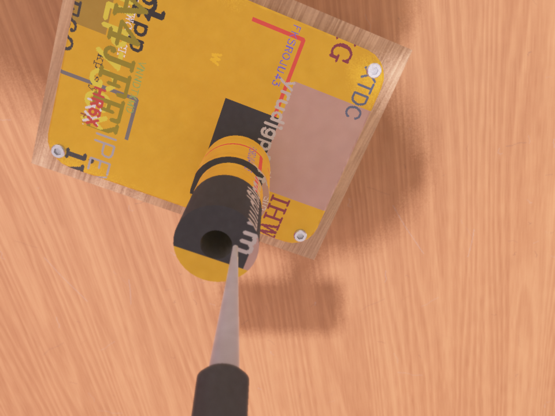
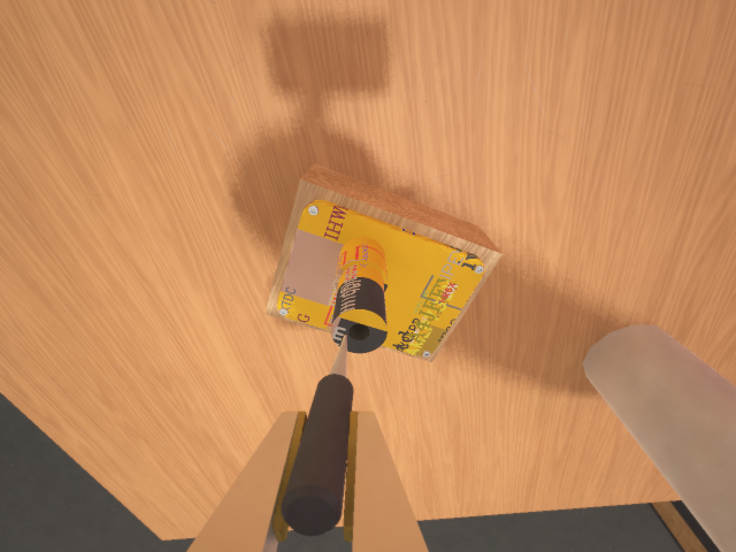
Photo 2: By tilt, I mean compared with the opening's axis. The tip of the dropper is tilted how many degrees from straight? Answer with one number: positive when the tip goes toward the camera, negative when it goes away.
-16.9°
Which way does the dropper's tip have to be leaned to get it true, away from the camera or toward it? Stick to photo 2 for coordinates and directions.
Toward
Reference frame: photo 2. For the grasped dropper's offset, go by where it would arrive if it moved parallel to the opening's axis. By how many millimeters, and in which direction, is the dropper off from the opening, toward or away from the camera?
0.8 mm away from the camera
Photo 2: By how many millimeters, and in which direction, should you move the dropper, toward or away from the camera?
0.8 mm toward the camera
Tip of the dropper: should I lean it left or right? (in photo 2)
Left.
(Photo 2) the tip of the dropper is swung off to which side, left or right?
right
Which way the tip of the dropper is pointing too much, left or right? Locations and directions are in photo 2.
It points too much to the right.
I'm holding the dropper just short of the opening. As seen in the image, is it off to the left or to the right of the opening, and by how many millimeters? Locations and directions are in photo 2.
To the left, 5.0 mm
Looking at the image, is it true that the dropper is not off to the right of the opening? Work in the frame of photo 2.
Yes
